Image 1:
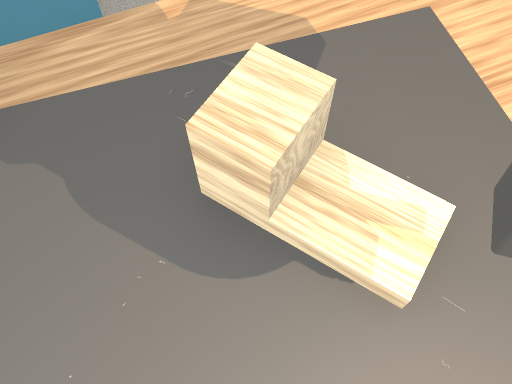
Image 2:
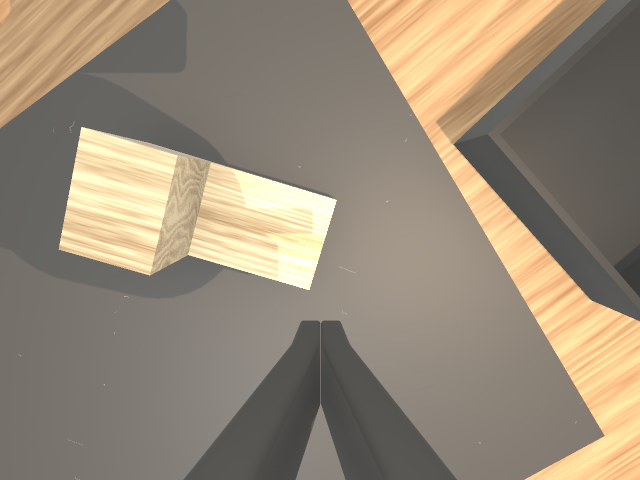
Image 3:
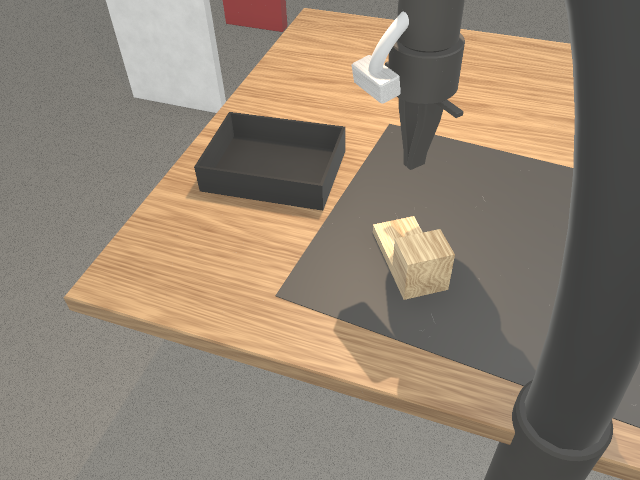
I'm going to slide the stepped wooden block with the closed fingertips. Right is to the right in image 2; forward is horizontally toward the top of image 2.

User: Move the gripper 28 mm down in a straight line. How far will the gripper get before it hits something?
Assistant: All the way
